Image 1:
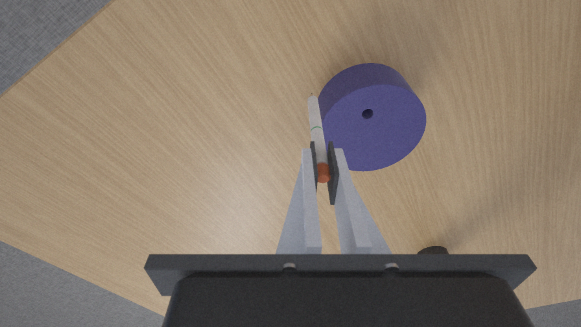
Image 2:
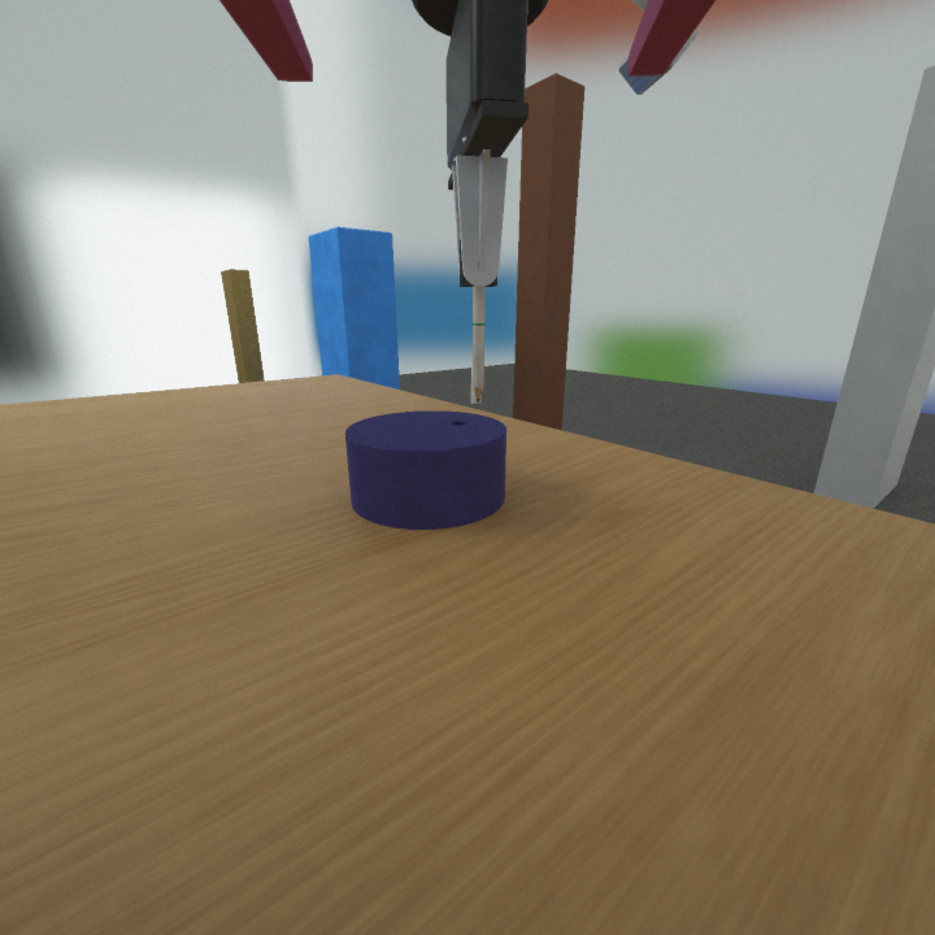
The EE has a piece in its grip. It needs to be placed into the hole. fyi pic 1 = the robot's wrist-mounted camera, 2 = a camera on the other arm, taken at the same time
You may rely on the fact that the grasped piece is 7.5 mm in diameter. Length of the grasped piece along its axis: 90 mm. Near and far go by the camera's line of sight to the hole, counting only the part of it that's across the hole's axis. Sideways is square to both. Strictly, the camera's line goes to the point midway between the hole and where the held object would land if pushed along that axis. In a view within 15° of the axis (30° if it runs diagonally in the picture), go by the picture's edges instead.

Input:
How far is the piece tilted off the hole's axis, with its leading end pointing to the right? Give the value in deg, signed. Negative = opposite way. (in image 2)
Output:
0
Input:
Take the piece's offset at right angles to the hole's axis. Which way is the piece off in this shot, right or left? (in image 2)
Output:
It's off to the right.
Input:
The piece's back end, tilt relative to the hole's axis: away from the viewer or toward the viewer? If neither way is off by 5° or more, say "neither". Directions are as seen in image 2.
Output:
neither
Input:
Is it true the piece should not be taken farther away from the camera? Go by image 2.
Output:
Yes
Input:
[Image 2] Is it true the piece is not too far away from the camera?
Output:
No
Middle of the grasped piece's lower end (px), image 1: (311, 93)
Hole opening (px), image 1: (367, 114)
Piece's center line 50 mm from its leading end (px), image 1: (316, 132)
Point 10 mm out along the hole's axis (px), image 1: (370, 121)
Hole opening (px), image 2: (458, 423)
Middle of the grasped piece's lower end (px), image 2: (478, 402)
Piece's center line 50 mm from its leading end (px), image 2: (478, 322)
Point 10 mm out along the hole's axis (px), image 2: (458, 405)
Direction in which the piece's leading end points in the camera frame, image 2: [0.00, 0.95, 0.32]
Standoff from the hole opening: 2.8 mm
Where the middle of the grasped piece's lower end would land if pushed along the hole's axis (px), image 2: (478, 406)
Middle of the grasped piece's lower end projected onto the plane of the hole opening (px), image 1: (311, 92)
